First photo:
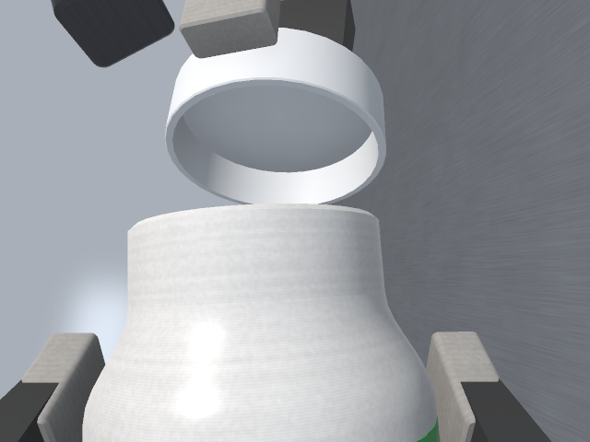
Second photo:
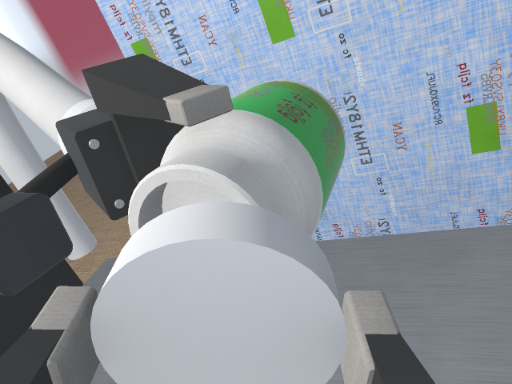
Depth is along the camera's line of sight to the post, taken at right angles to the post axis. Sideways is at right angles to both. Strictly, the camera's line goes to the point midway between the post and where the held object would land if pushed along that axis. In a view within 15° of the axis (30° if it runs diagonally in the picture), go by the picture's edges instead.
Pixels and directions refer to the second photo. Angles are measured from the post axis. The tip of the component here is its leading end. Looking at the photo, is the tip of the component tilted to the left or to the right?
To the left.
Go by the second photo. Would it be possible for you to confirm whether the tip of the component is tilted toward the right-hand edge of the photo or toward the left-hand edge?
It is tilted toward the left-hand edge.
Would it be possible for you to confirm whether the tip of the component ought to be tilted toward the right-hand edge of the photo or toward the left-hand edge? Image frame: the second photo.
It ought to be tilted toward the right-hand edge.
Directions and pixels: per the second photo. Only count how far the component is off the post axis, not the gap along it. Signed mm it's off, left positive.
-14.3 mm
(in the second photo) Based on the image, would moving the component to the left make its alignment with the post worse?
No
